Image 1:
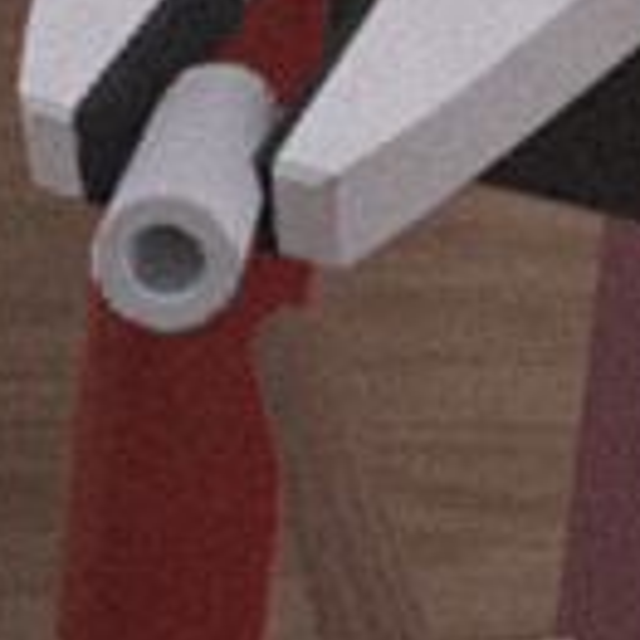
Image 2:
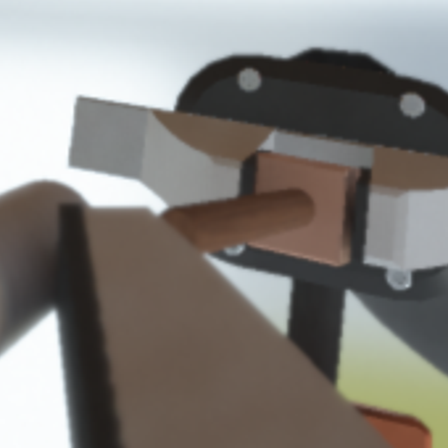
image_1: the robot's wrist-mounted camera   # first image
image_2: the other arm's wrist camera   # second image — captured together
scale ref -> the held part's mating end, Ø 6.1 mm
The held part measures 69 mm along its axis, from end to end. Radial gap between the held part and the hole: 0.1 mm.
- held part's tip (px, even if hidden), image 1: (290, 342)
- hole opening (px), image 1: (165, 262)
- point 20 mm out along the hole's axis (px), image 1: (126, 367)
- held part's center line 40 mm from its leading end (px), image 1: (367, 606)
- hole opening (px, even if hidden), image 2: (47, 237)
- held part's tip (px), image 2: (175, 233)
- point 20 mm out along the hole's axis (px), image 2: (88, 211)
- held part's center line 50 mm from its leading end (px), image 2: (283, 210)
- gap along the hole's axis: 15 mm
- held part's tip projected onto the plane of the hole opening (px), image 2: (153, 256)
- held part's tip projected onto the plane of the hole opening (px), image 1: (306, 266)
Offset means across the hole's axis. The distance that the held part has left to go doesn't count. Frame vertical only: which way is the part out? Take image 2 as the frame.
Toward the bottom
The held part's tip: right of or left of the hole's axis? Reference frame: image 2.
right
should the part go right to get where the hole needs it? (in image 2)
no
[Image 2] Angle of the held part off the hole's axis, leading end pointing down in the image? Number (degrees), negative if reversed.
-4
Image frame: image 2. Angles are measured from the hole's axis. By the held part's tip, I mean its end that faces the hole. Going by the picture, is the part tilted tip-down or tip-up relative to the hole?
tip-up
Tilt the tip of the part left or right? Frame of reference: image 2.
Right
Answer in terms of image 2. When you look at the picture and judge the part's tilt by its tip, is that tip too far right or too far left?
The tip is too far left.
